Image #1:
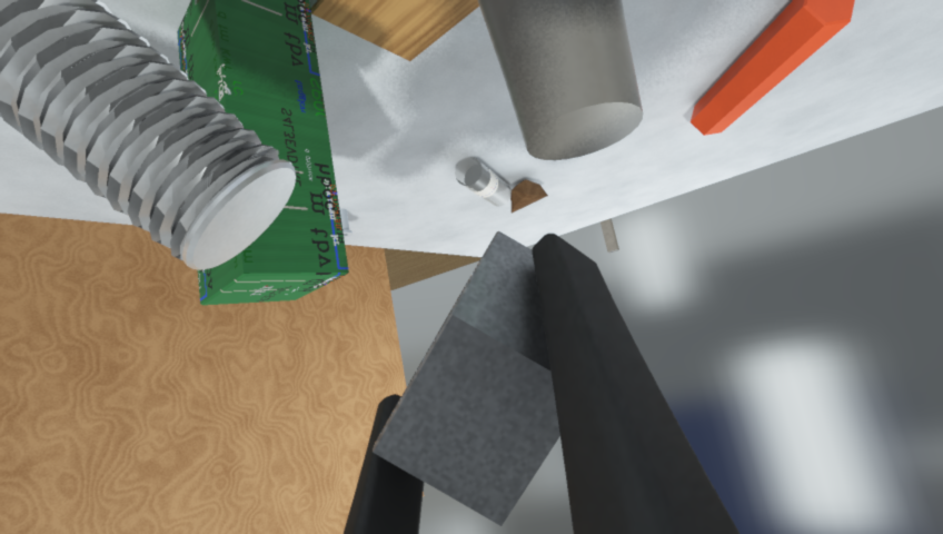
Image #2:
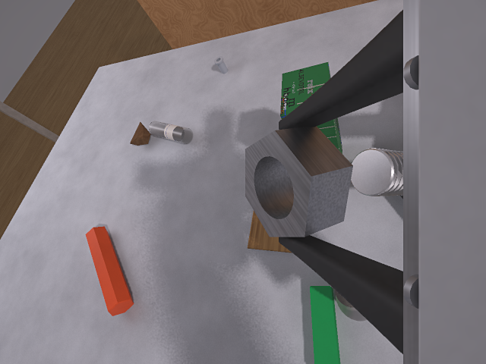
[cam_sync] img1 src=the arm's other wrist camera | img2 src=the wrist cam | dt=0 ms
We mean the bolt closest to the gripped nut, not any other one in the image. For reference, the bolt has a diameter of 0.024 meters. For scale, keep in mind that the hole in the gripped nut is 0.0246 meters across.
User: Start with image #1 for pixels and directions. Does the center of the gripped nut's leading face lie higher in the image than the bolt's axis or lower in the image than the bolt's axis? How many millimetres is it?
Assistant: higher, 3.8 mm
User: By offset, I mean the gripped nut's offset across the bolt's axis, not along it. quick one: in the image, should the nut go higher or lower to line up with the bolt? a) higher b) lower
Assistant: b
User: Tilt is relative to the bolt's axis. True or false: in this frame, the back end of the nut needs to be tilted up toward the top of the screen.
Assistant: False
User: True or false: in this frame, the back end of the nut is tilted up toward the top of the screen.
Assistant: True
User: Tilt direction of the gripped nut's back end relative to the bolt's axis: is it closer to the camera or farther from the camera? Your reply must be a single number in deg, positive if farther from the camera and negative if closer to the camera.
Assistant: -6
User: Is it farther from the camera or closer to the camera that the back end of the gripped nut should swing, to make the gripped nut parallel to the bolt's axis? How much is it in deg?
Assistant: farther, 6 degrees
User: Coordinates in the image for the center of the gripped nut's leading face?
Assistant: [433, 341]
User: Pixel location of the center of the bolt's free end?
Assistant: [248, 219]
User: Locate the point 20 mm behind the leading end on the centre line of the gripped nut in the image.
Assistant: [533, 399]
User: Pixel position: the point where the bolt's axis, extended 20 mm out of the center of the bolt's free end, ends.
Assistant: [342, 296]
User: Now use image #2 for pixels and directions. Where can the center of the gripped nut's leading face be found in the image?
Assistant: [310, 178]
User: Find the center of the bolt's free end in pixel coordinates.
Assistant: [369, 172]
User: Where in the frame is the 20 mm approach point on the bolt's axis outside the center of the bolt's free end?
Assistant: [341, 171]
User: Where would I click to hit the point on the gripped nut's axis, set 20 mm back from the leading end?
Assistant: [272, 187]
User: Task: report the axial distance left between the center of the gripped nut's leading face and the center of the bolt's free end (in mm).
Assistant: 36.7 mm
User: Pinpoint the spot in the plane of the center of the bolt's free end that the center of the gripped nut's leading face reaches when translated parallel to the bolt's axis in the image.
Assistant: [365, 178]
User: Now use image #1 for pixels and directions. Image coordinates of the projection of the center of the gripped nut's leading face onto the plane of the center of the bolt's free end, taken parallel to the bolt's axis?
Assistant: [264, 202]
